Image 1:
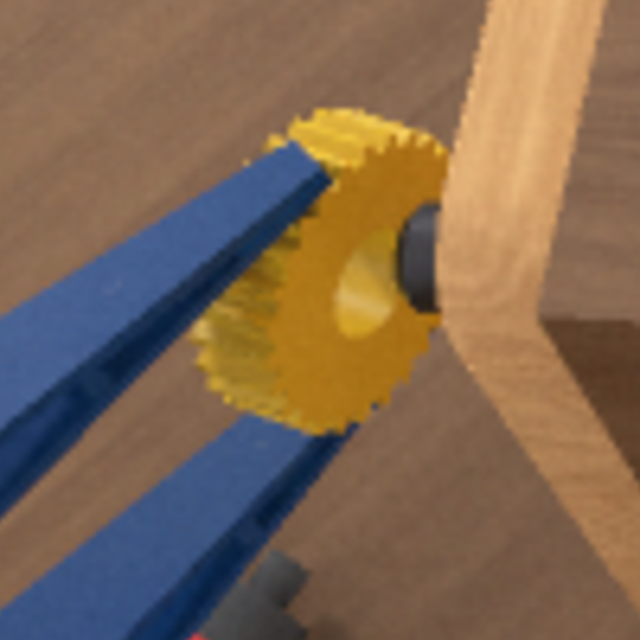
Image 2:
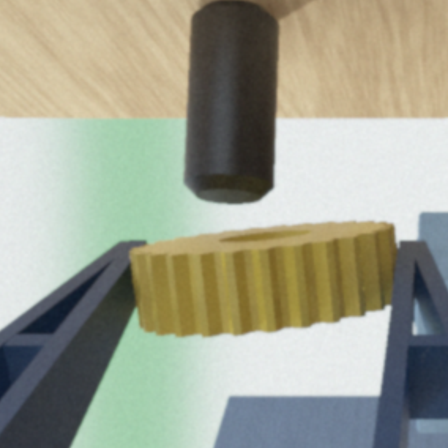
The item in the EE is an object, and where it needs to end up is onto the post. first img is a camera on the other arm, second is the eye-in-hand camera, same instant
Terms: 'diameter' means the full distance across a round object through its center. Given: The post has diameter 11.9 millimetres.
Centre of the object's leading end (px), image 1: [372, 282]
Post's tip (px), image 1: [409, 255]
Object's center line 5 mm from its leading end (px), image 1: [334, 269]
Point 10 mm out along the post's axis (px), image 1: [318, 250]
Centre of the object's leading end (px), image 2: [265, 236]
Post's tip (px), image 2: [228, 197]
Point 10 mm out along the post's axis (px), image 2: [225, 272]
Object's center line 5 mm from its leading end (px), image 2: [269, 274]
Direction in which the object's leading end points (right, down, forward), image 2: [-0.09, -0.99, -0.13]
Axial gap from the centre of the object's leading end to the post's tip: 5 mm
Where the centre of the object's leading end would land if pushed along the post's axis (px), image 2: [266, 195]
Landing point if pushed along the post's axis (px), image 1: [421, 285]
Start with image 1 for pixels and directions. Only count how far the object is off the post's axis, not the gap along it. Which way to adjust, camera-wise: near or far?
Near.
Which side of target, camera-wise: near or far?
Far.
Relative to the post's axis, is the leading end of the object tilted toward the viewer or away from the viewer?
Toward
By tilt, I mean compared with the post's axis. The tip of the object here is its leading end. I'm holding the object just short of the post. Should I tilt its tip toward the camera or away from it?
Away from the camera.
